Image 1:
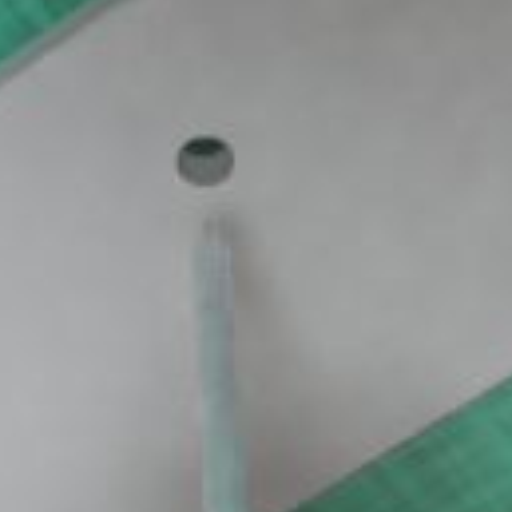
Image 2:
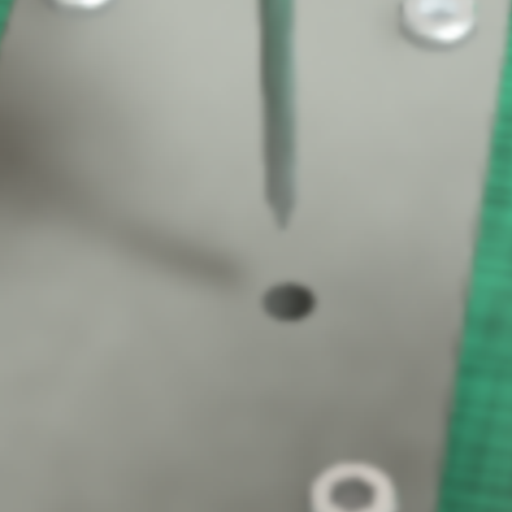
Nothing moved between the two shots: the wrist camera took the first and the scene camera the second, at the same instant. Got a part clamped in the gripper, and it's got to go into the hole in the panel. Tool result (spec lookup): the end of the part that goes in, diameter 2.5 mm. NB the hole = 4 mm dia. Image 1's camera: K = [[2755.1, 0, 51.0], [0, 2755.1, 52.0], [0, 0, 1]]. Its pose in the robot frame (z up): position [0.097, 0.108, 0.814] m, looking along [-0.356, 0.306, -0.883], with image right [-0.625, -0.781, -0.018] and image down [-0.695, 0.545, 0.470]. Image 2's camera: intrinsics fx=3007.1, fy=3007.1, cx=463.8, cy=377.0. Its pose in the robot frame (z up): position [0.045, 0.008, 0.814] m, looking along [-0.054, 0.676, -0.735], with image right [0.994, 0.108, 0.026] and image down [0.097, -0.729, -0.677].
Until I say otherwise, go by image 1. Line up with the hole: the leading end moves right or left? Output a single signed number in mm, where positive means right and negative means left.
0.0

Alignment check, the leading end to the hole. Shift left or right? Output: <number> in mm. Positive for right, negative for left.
0.0
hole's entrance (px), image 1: x=205, y=161
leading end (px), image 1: x=208, y=222
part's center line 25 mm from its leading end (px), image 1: x=222, y=451
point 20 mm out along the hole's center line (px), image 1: x=215, y=326
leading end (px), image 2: x=282, y=230
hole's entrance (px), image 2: x=289, y=302
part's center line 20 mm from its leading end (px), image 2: x=277, y=19
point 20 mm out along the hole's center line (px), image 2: x=284, y=100
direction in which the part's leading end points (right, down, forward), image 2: [-0.03, 0.68, 0.73]
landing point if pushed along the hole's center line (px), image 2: x=284, y=298
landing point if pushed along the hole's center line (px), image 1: x=205, y=168
